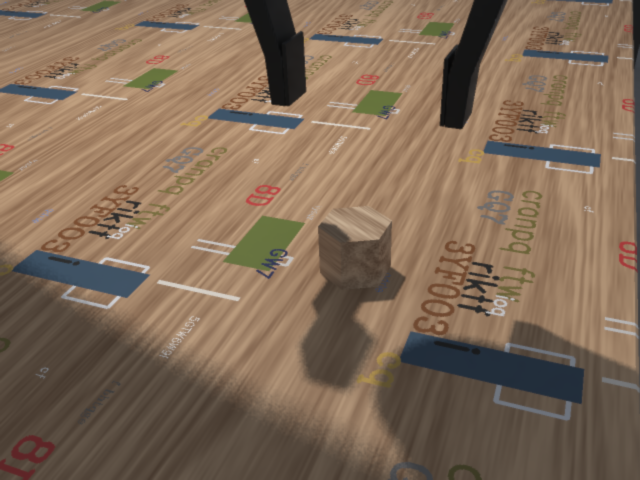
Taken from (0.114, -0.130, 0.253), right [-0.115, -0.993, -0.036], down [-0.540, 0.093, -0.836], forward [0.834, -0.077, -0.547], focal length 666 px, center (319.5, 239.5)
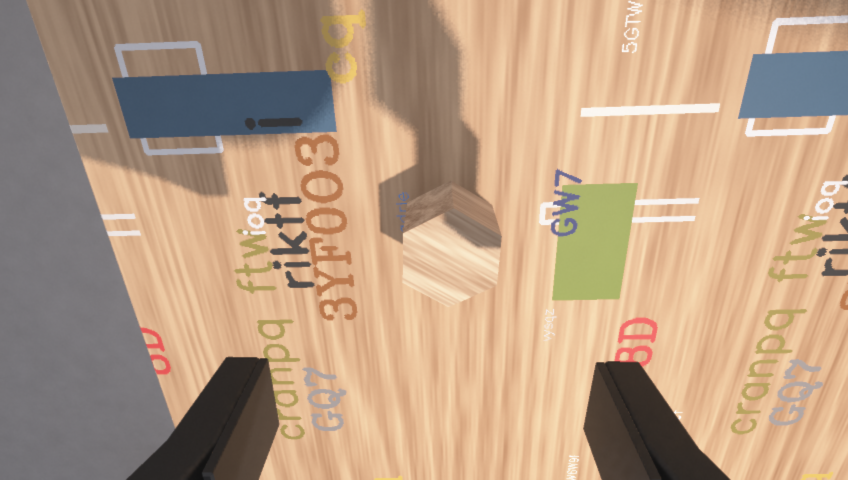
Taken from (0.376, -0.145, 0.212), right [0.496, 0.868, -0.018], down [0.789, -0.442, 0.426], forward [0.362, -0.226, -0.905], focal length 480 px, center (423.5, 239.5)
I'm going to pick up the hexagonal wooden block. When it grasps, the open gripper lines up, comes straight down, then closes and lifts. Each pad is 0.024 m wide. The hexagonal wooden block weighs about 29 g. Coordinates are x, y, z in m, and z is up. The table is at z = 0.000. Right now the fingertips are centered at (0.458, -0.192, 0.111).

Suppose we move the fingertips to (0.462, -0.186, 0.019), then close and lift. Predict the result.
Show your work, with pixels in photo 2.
Open fingertips: (352, 247) and (544, 249)
Their height above the table: 0.019 m
Way in: clear.
The fingers overlap it by 0.016 m from their tips.
Width at the pads: 0.039 m
Once gripped, the pads press on it head-on.
Weight: about 29 g
Center of mass: (449, 241), 0.003 m horizontally from the middle of where it's gripped
The pads can hold that.
Answer: It's held firmly, and lifts cleanly.

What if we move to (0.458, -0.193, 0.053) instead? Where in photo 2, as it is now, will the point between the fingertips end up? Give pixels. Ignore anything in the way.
(428, 286)

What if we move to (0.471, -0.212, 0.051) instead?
(403, 328)

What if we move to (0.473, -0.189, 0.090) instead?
(461, 374)

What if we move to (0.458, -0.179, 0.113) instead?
(471, 381)
